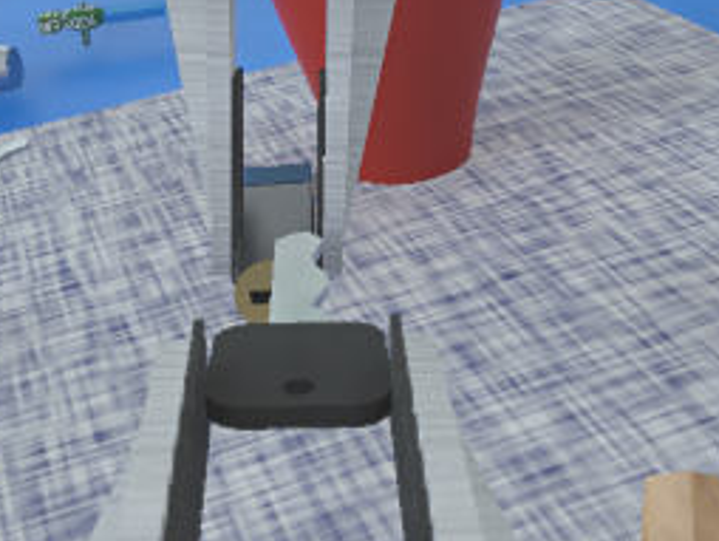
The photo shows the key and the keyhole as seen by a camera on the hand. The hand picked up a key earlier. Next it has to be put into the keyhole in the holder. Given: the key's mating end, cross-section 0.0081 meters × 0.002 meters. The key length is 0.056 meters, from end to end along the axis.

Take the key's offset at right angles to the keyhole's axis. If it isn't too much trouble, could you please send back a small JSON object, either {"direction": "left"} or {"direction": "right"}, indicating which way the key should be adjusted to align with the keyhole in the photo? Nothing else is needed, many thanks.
{"direction": "left"}
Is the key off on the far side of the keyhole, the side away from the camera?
No
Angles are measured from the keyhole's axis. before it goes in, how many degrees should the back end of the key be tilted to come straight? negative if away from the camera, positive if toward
-7°
